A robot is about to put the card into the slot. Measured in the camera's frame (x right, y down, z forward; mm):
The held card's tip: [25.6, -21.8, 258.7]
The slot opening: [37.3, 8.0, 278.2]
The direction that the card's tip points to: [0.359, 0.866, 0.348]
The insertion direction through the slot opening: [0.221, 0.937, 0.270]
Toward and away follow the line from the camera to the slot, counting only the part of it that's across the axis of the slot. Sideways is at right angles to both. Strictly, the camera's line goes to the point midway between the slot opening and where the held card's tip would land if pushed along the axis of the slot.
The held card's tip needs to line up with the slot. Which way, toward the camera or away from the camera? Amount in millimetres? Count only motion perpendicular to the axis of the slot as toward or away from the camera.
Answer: 10.7 mm away
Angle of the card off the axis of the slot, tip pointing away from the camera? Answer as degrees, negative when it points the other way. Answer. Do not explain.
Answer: 6.0
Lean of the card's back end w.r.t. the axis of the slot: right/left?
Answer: left
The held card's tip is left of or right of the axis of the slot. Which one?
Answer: left
